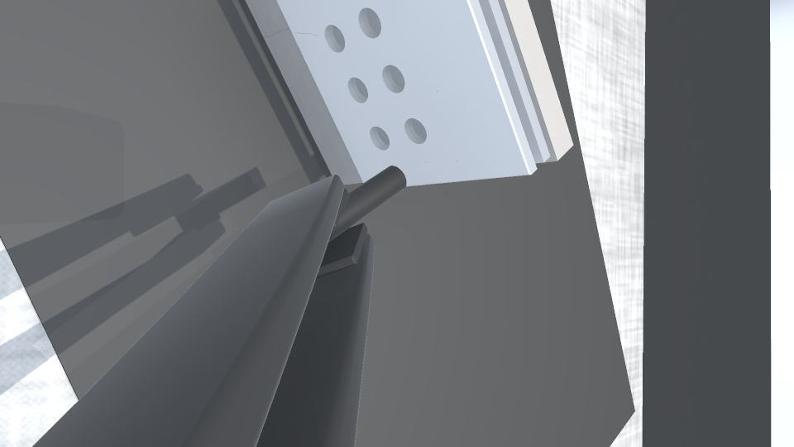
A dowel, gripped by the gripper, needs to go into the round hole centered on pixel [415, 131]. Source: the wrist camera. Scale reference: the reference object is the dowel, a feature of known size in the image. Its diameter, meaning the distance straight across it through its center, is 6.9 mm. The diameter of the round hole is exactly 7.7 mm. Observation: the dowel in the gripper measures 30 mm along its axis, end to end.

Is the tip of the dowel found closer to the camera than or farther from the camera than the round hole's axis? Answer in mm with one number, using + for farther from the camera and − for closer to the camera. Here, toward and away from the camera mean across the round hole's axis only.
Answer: -0.7

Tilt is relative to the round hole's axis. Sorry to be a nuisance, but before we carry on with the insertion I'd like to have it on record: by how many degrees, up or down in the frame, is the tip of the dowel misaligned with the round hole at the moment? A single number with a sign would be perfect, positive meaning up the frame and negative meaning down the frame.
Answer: -2°

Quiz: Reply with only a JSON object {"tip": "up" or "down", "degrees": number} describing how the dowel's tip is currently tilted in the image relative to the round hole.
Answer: {"tip": "down", "degrees": 2}
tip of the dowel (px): (396, 177)
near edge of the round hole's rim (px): (423, 125)
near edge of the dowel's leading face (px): (403, 173)
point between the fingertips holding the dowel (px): (324, 221)
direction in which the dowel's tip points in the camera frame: [0.64, -0.49, 0.59]
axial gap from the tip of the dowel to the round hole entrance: 15.4 mm
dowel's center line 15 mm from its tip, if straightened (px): (357, 207)
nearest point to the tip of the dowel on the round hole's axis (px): (379, 156)
